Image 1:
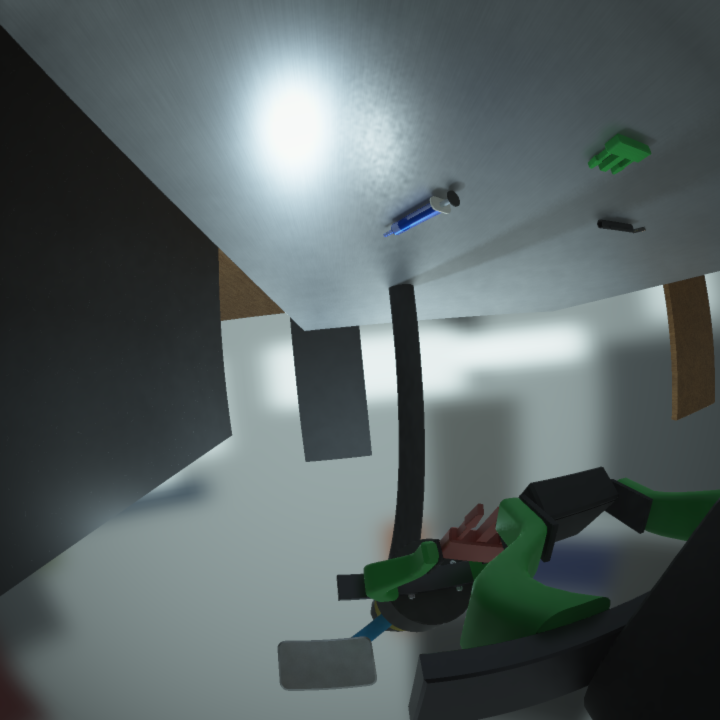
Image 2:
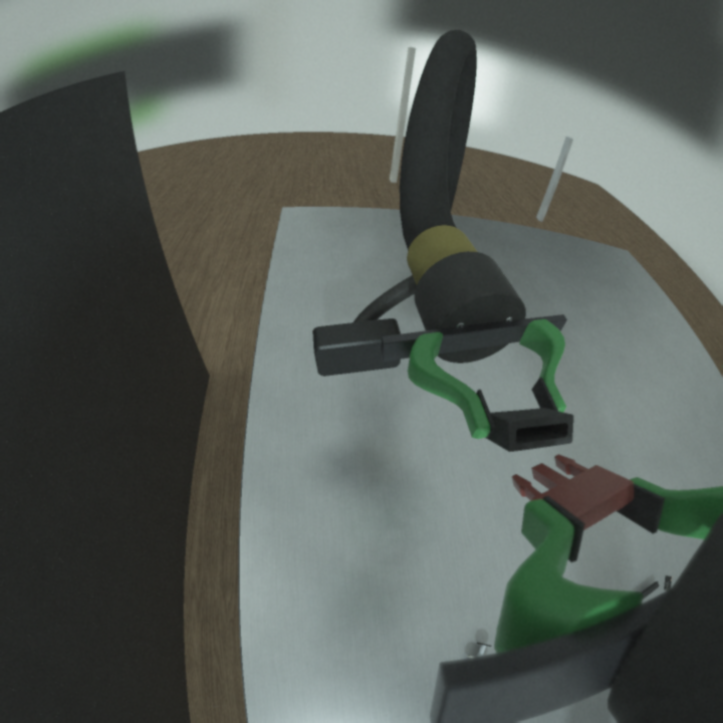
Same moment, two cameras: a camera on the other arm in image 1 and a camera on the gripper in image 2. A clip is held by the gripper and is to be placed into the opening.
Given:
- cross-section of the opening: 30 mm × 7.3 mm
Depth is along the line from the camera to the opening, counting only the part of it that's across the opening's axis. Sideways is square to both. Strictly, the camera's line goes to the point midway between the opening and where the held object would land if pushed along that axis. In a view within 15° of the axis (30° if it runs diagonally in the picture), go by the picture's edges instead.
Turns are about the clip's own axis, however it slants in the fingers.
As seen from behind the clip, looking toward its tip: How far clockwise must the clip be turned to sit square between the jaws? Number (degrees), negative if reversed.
17
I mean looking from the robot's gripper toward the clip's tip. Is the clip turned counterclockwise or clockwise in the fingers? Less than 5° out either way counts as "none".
Counterclockwise
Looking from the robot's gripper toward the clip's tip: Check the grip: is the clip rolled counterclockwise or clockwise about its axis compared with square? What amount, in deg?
Counterclockwise, 17°
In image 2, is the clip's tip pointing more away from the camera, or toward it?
Away
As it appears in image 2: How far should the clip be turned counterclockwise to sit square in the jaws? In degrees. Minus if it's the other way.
-17
